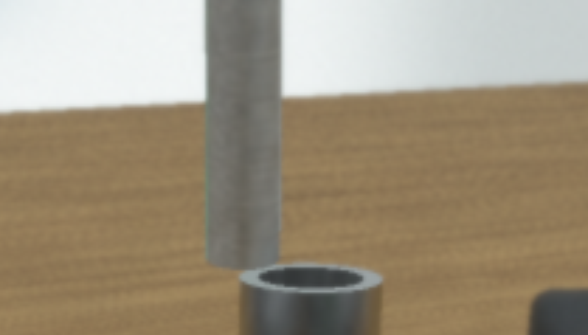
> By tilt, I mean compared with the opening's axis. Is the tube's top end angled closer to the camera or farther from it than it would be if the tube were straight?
It's angled closer to the camera.

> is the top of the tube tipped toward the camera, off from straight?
yes

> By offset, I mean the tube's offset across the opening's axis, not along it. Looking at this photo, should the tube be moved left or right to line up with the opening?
It should be moved right.

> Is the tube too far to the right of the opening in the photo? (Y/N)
N

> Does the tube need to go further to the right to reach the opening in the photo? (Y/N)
Y
